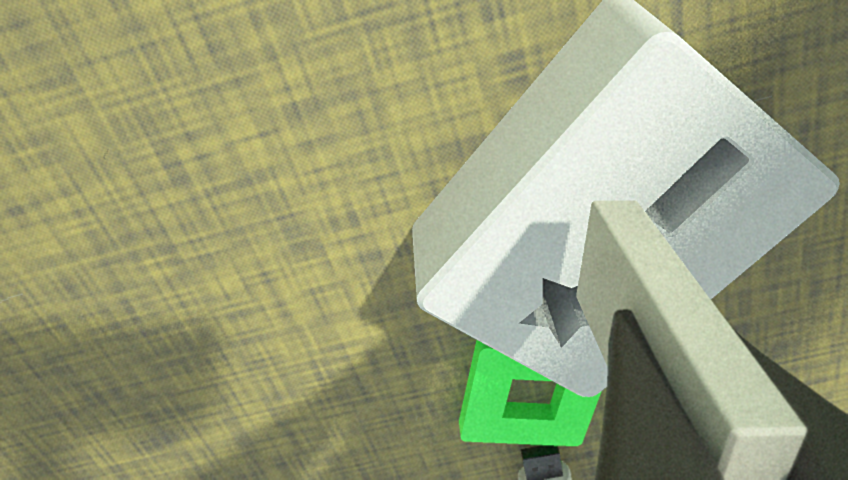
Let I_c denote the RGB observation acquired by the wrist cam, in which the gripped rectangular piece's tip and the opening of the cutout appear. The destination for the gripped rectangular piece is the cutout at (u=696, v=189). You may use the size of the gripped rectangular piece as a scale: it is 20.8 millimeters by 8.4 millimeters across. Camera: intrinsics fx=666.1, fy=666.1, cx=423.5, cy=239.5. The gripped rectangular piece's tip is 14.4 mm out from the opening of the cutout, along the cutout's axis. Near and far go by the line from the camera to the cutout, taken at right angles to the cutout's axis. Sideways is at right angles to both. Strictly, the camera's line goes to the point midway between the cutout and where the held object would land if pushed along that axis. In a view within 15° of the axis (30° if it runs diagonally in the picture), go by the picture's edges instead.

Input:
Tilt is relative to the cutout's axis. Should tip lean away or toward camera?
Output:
toward

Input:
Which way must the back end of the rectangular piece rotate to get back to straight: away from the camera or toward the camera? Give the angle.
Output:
Away from the camera, 3°

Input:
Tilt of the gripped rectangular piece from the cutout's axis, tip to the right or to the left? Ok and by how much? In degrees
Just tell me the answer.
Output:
2° left

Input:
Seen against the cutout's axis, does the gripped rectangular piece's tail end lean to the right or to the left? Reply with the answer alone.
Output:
right

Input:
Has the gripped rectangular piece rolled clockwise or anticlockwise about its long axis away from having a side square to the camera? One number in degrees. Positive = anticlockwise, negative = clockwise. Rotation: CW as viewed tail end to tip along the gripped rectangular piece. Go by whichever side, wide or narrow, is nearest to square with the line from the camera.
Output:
-33

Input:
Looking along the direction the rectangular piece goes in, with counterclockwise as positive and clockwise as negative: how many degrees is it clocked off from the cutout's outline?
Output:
35°

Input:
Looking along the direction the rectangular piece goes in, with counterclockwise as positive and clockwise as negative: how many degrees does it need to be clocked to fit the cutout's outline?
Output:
-35°
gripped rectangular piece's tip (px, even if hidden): (605, 249)
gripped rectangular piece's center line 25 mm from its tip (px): (652, 333)
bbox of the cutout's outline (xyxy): [643, 138, 752, 235]
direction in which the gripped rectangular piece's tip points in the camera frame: [-0.05, -0.49, 0.87]
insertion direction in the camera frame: [-0.05, -0.55, 0.83]
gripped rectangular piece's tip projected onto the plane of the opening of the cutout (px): (585, 209)
